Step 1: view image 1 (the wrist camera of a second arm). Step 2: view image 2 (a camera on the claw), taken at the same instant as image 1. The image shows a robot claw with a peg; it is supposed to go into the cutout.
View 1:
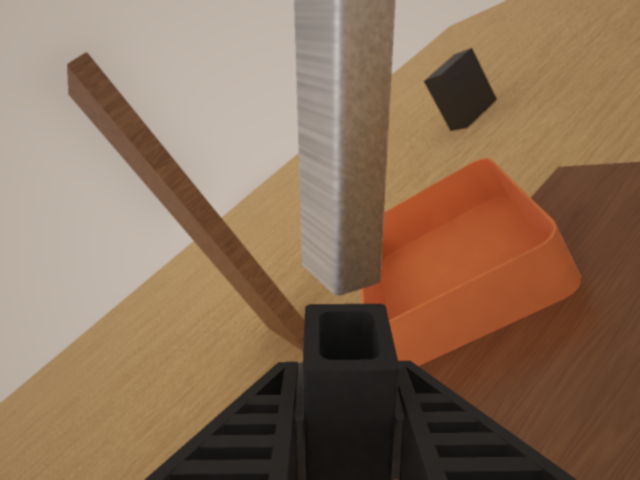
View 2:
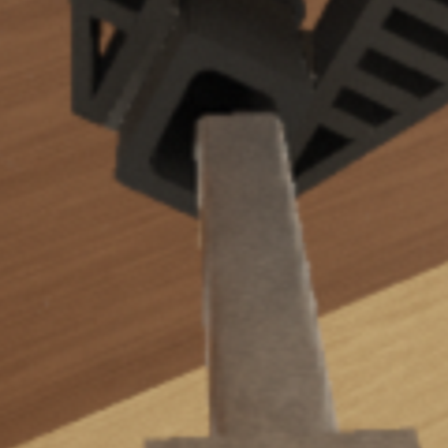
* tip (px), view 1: (339, 273)
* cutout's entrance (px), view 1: (347, 333)
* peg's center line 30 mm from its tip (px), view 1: (342, 26)
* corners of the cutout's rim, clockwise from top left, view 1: (318, 311), (373, 311), (381, 359), (318, 360)
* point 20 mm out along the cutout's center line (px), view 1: (350, 207)
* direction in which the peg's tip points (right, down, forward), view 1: [0.01, 0.90, 0.44]
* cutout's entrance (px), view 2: (213, 136)
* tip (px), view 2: (239, 170)
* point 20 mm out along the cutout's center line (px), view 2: (219, 219)
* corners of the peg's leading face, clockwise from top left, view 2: (195, 115), (280, 111), (283, 223), (199, 227)
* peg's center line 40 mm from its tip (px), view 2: (264, 391)
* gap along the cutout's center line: 11.2 mm
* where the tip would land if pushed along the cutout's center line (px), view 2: (235, 126)
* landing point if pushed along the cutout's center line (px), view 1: (339, 341)

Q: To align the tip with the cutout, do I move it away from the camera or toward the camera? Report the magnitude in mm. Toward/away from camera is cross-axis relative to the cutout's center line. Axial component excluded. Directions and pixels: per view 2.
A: away, 0.7 mm

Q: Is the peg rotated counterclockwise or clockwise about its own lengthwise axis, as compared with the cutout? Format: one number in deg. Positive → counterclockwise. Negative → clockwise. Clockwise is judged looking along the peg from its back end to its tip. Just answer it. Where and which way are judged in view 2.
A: 29

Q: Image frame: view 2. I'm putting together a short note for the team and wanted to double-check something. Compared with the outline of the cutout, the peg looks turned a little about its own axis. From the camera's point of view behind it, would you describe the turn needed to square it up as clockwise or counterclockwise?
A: Clockwise

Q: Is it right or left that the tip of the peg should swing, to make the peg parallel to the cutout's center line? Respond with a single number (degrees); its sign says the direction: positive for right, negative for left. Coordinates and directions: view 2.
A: 0

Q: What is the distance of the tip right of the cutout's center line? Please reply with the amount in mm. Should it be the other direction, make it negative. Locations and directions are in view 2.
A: 2.0

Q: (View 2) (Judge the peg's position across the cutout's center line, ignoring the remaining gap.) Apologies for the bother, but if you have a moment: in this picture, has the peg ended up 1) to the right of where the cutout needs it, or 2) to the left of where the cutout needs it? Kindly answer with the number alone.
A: 1

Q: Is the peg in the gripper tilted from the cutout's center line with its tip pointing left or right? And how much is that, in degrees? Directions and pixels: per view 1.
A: 0 degrees
